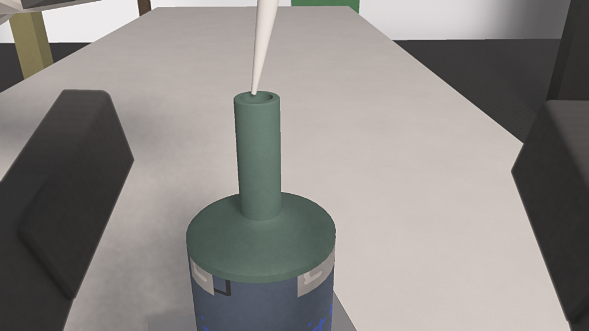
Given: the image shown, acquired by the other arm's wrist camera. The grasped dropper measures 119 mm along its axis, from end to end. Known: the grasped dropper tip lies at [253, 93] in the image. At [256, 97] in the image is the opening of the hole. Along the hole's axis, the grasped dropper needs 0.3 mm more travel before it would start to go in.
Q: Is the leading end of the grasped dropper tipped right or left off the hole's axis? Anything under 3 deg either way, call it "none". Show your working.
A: Leading end at [253, 93]
20 mm back along its center line: [262, 35]
If it were straight, that would be at [251, 34]
The difference has a component of 11.3 px right
At about 3.08 px/mm, that's 11.3 / 3.08 = 3.7 mm
Its top leans asin(3.7 / 20) = 11° that way, so its leading end points left
So: Left

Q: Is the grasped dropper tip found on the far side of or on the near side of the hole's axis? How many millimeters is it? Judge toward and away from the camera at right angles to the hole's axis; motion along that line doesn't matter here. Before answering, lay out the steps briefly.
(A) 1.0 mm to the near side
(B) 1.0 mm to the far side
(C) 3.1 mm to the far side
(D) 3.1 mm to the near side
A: Leading end at [253, 93], hole at [256, 97]
Gap along the axis ≈ 0.3 mm
Pushed straight in, it lands at [253, 94]
Its miss has a component of 2.7 px to the far side
Scale that way ≈ 0.86 px/mm
Offset = 2.7 / 0.86 = 3.1 mm
So: C
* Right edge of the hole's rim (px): [273, 96]
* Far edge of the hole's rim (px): [256, 92]
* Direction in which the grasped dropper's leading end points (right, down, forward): [-0.19, 0.87, 0.46]
